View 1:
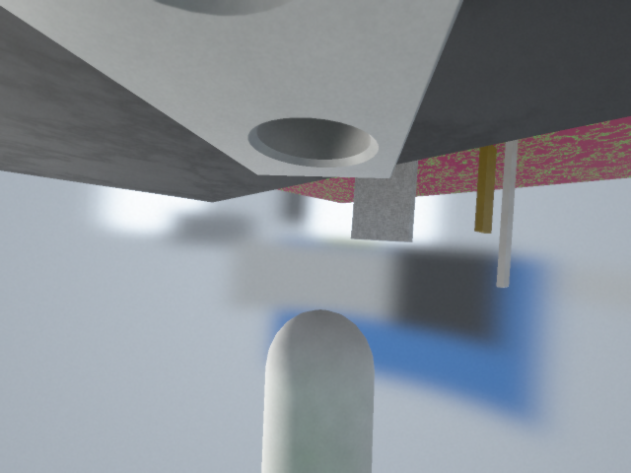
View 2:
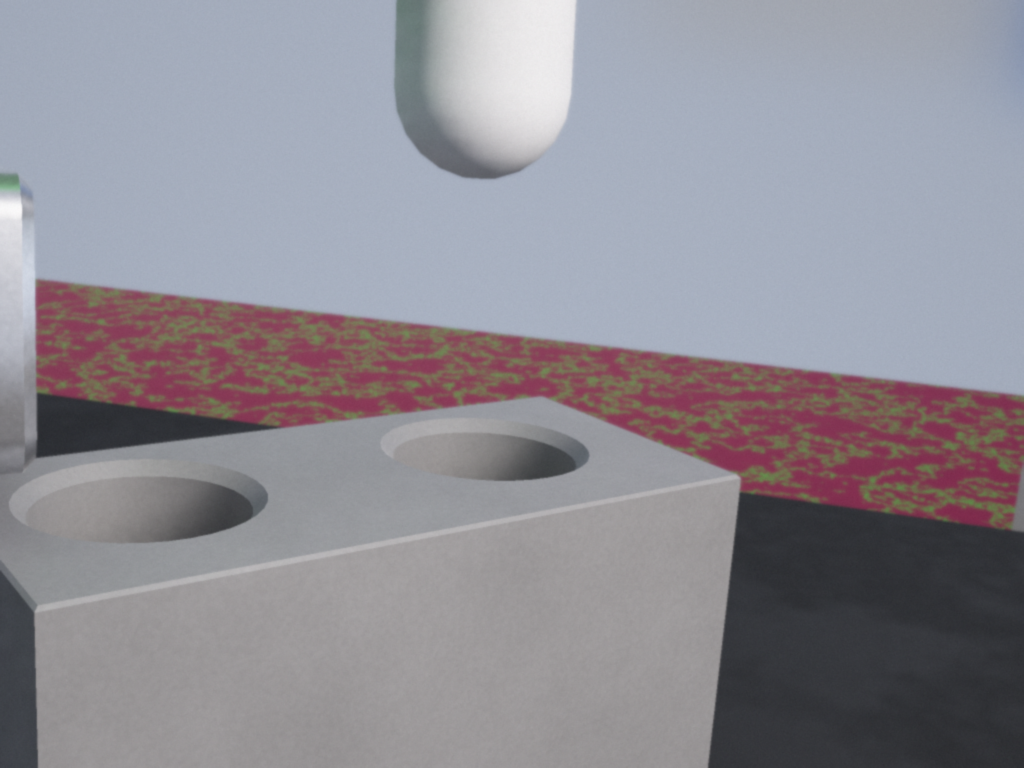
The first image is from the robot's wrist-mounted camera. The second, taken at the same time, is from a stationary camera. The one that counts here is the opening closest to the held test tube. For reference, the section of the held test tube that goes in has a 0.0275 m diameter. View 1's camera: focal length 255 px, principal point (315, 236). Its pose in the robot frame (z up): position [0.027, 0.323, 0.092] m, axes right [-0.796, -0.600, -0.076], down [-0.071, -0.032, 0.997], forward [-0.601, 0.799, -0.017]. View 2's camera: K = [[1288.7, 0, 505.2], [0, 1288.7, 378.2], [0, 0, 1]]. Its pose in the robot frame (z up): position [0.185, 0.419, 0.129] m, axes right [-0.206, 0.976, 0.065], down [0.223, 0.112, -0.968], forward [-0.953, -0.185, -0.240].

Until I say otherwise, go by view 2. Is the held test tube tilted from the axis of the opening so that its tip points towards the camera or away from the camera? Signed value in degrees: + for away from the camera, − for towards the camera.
-2
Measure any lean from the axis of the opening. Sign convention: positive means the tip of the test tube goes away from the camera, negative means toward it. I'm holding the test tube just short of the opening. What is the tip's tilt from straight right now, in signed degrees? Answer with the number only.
-2
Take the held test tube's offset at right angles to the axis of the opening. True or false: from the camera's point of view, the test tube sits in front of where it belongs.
False
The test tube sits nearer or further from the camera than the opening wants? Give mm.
Further, 4 mm.
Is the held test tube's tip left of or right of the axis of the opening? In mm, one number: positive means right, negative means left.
-4
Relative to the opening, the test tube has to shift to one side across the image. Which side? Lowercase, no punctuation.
right
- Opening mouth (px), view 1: (313, 148)
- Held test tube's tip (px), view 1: (321, 312)
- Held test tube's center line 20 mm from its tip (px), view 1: (319, 390)
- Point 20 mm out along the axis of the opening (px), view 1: (307, 223)
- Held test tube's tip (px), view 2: (479, 177)
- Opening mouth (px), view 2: (485, 447)
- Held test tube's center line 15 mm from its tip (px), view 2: (483, 80)
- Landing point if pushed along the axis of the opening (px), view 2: (463, 438)
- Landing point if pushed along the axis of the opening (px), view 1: (334, 148)
